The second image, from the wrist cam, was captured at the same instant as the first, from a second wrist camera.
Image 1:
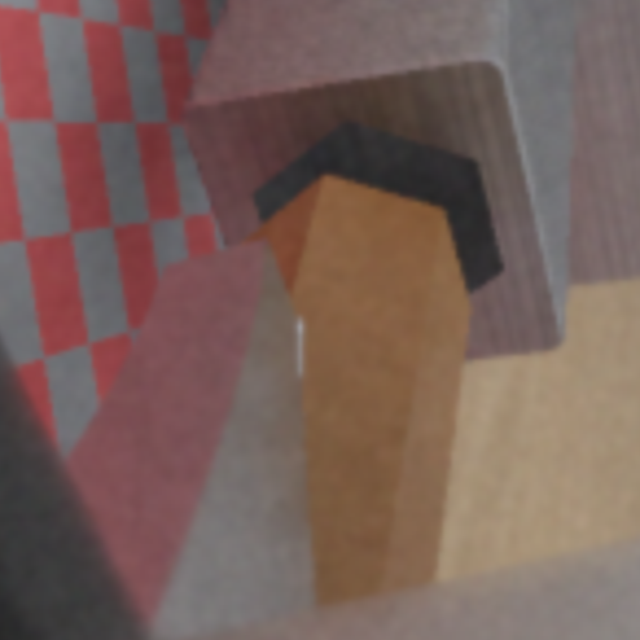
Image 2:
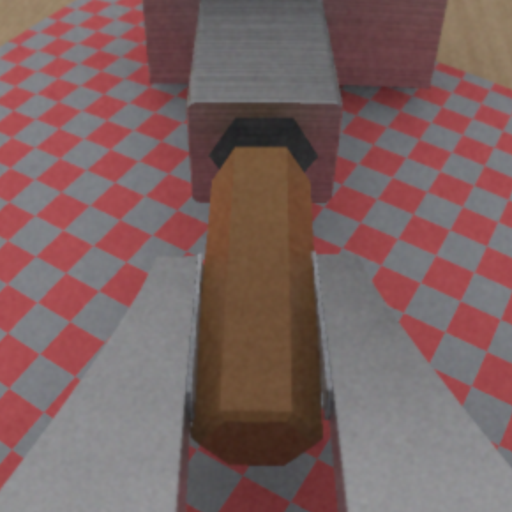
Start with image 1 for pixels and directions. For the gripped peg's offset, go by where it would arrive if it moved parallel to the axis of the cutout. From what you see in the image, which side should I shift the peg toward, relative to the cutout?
The right
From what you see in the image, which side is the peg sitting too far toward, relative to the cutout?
The left
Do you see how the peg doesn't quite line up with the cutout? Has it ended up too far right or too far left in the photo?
It's ended up too far left.
